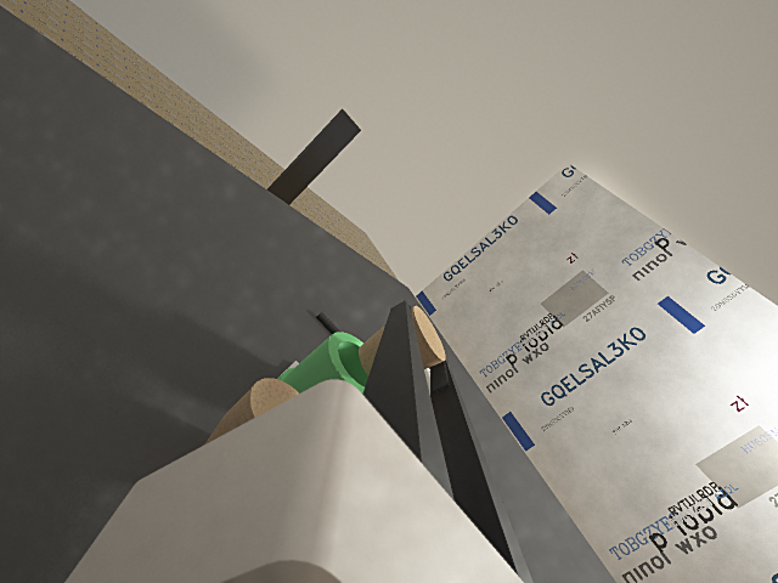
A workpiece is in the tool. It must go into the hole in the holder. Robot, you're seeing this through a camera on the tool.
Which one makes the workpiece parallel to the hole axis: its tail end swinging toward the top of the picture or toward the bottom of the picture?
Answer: up

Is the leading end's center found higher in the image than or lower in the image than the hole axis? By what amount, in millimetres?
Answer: 3.8 mm lower

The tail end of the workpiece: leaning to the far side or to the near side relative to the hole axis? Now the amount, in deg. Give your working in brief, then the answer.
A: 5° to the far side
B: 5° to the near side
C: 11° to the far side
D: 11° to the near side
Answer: If it were straight, the workpiece would be seen about 63° from end-on
It's seen about 68° from end-on
Its tail end leans 68 - 63 = 5° to the far side, so its leading end points to the near side
=> A
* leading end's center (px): (370, 364)
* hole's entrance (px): (359, 364)
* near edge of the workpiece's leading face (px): (364, 370)
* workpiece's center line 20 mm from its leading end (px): (402, 347)
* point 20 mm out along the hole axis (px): (386, 341)
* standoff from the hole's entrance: 4.3 mm
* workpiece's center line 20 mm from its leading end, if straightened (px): (398, 341)
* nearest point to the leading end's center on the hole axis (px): (365, 359)
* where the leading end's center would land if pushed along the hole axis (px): (365, 368)
